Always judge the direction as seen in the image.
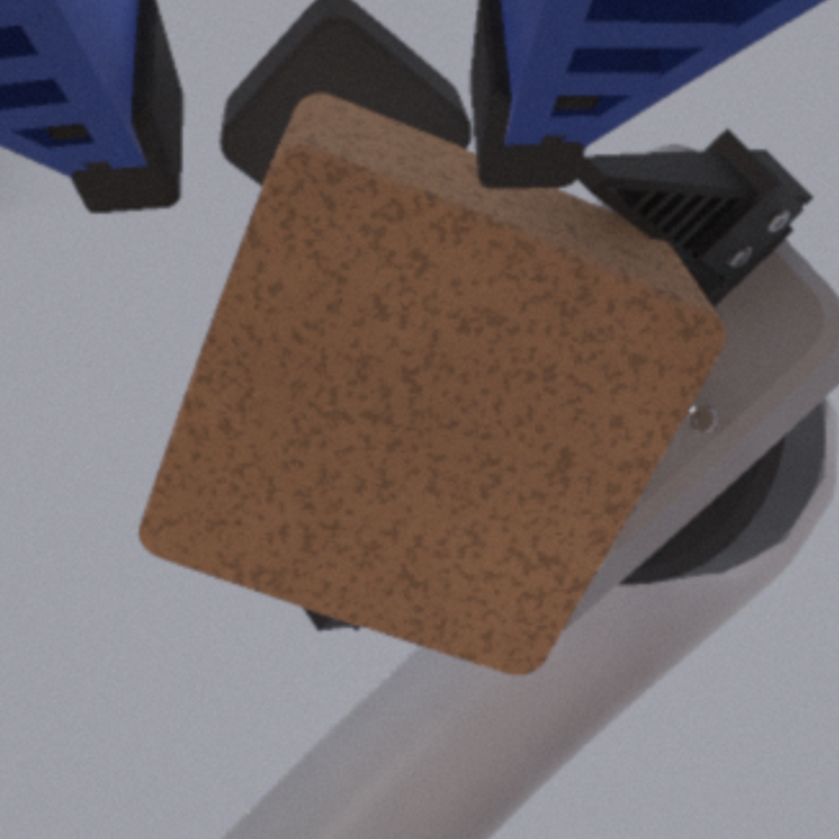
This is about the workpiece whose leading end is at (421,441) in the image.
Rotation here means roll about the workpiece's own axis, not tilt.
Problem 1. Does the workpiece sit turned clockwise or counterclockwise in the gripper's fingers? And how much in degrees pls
Counterclockwise, 19 deg
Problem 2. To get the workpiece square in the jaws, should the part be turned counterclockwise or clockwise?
Clockwise
